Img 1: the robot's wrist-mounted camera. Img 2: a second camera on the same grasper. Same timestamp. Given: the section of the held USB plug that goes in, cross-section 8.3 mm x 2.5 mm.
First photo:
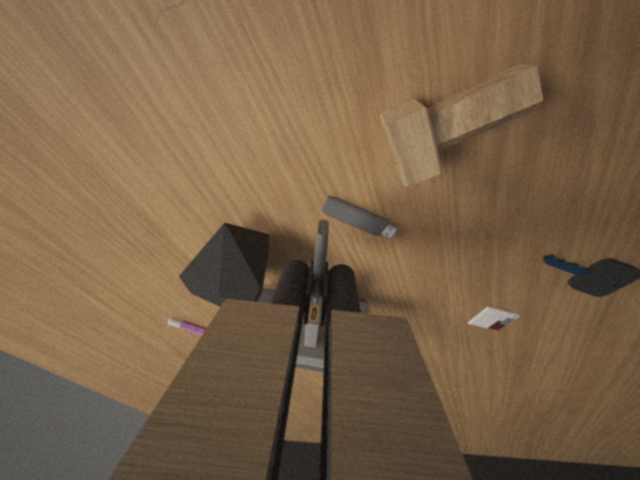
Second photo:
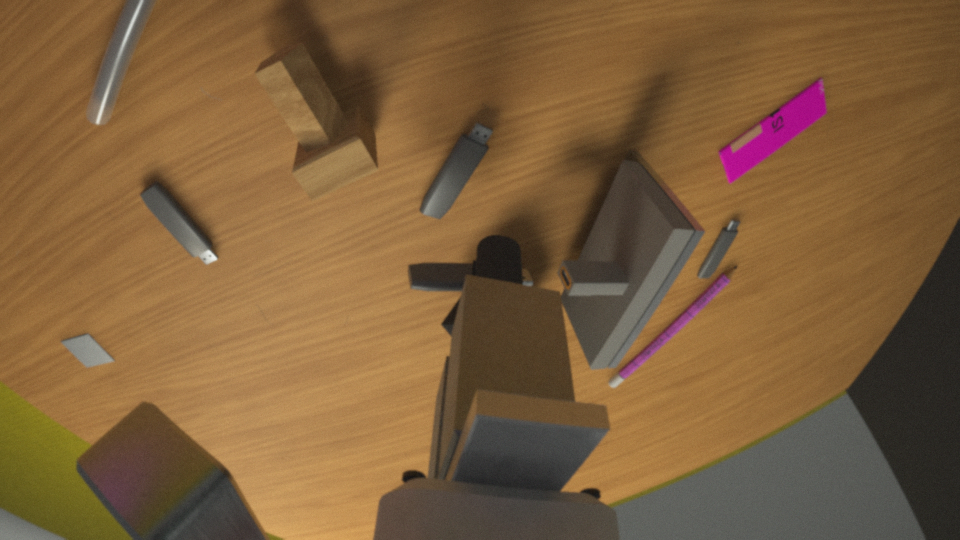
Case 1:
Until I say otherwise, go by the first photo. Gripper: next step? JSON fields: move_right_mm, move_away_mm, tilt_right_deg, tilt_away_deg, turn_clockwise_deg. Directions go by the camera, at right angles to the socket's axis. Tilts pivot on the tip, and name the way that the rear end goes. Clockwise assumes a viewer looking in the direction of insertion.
{"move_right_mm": -0.4, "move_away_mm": 0.4, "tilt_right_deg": 0, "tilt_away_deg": 0, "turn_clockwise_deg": 3}

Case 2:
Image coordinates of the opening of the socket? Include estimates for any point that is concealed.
(314, 313)

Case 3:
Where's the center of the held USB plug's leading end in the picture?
(316, 297)

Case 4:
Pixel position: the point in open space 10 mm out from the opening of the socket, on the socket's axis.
(315, 303)

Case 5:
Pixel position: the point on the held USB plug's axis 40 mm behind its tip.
(322, 237)

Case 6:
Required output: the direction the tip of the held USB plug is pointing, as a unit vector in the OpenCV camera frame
[-0.06, 0.77, 0.63]

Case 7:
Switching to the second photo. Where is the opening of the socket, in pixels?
(565, 277)

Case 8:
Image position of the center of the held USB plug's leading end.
(529, 277)

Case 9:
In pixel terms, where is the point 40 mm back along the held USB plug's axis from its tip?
(424, 276)

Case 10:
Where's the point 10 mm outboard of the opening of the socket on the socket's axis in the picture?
(542, 277)

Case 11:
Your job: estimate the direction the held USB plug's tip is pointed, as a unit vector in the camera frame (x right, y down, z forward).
[0.95, 0.01, 0.31]

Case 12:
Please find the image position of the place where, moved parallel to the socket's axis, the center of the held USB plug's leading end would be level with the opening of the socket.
(566, 277)

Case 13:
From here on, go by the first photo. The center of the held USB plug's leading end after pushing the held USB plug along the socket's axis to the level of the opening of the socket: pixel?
(314, 314)

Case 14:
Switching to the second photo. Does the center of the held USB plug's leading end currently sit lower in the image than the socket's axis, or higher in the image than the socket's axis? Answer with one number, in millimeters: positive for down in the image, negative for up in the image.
0

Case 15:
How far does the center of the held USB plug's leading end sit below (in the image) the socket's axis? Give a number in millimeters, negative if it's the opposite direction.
0
